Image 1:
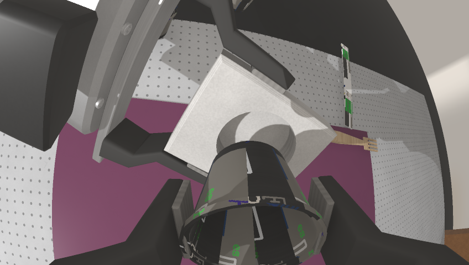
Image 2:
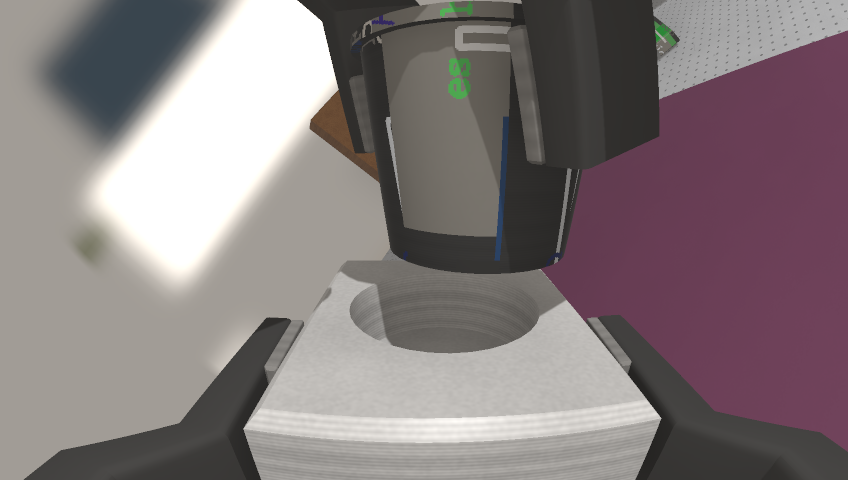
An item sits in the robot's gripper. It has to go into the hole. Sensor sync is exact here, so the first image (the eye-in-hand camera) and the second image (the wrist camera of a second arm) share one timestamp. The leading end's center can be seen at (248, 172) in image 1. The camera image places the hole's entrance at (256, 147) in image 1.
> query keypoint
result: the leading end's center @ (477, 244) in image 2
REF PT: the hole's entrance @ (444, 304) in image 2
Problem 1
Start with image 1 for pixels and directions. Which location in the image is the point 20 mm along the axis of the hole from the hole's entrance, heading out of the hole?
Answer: (260, 179)
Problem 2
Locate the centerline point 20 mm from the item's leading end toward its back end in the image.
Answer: (251, 212)
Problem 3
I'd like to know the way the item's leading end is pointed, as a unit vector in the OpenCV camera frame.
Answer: [0.01, -0.50, 0.86]
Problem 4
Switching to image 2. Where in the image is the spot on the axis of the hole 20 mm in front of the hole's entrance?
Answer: (446, 194)
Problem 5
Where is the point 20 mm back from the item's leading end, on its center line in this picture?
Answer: (480, 126)
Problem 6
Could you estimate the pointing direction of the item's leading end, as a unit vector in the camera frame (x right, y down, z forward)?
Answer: [0.00, 0.97, 0.25]
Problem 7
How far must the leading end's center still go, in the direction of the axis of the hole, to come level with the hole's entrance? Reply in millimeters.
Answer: 11.4 mm
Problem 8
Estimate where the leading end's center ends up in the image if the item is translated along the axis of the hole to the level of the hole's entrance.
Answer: (474, 305)
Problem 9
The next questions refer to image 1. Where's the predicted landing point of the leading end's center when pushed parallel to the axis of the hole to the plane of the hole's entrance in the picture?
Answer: (247, 155)
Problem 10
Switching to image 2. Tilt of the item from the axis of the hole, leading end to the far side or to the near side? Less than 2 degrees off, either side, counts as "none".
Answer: none
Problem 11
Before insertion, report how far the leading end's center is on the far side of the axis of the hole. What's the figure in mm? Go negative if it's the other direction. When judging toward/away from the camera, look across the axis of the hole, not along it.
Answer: -0.3
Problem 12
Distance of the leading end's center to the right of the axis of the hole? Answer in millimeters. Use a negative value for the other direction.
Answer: 5.5
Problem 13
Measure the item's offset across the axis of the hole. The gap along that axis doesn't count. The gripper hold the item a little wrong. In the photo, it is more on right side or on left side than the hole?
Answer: Right side
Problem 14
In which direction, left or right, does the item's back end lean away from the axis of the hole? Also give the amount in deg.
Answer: 0 degrees
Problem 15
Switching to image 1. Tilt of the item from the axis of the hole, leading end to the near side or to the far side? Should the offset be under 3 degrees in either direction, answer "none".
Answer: none
